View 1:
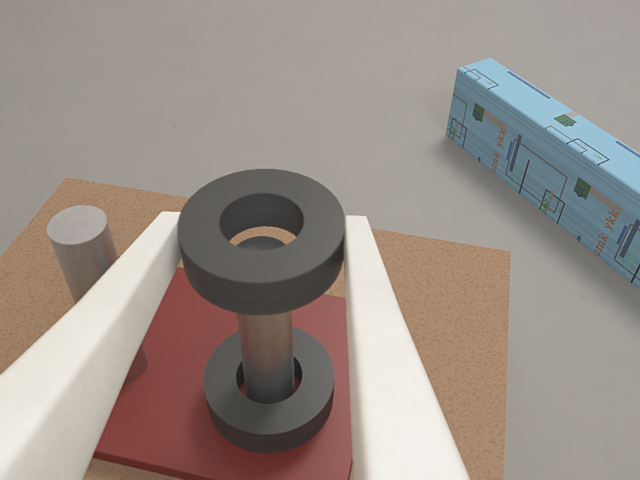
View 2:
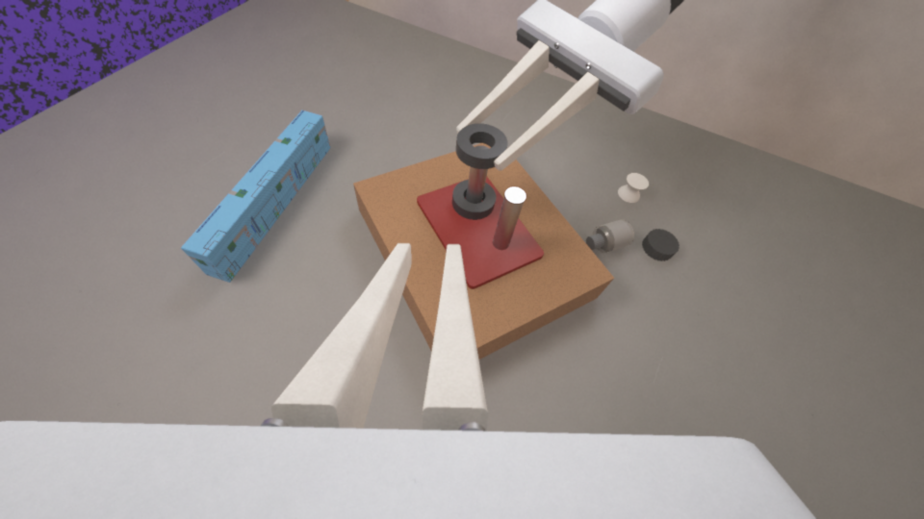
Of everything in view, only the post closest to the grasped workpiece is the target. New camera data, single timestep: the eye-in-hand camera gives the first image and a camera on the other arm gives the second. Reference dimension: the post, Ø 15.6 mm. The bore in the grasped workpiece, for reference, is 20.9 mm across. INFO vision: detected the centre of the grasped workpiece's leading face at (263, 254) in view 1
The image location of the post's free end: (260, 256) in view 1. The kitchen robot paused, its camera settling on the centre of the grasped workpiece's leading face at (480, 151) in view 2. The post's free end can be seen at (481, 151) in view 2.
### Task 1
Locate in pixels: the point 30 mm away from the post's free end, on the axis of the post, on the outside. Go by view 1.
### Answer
(254, 163)

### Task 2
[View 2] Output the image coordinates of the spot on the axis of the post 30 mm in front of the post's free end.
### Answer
(487, 121)

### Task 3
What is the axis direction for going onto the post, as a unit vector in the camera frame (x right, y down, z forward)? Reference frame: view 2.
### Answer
[-0.09, 0.53, 0.84]

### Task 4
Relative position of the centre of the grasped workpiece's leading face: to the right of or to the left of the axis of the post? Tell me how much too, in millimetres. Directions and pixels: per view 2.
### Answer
Left, 1.2 mm

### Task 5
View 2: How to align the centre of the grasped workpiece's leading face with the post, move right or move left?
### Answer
Right

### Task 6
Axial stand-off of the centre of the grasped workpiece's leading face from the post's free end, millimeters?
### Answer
0.2 mm

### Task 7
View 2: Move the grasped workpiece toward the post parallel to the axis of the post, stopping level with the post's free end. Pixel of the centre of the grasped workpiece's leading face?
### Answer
(480, 151)

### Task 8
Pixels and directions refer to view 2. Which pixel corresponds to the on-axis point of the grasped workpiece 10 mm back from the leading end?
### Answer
(482, 142)

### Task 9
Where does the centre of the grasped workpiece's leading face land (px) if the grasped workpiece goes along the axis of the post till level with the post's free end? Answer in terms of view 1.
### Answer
(264, 254)
